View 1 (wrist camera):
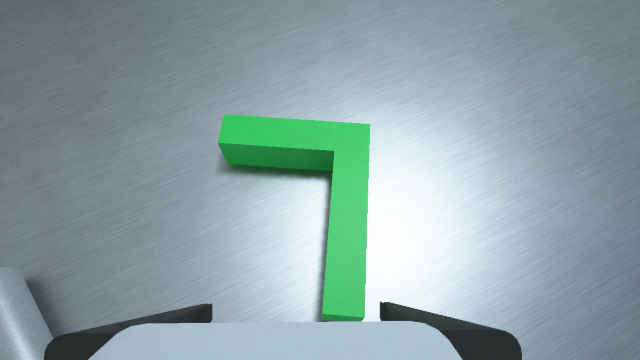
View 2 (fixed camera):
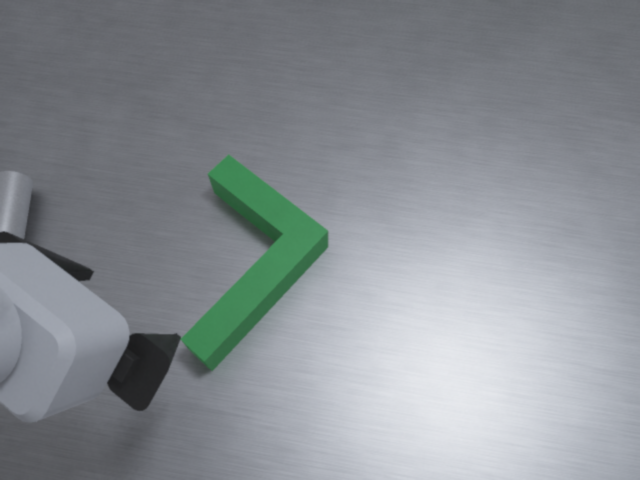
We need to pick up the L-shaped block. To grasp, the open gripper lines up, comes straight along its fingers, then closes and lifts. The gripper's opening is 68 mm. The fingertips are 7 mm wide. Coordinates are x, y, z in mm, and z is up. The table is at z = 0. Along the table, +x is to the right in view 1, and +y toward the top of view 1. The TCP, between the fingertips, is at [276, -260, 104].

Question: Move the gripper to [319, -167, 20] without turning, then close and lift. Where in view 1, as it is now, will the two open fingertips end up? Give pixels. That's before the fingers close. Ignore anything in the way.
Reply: [319, 189] and [414, 188]

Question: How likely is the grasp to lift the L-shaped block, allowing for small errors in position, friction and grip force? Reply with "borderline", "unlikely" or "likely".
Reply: likely

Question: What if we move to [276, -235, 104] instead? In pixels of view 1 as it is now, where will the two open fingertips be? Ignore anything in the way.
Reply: [219, 250] and [375, 248]

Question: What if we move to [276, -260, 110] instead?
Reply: [209, 308] and [381, 307]

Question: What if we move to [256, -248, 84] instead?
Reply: [185, 290] and [330, 288]

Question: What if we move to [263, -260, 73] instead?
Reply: [202, 319] and [343, 318]

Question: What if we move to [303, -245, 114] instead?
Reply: [279, 269] and [449, 267]

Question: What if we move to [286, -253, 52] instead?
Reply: [258, 310] and [385, 309]

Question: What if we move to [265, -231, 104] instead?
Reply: [195, 243] and [350, 242]
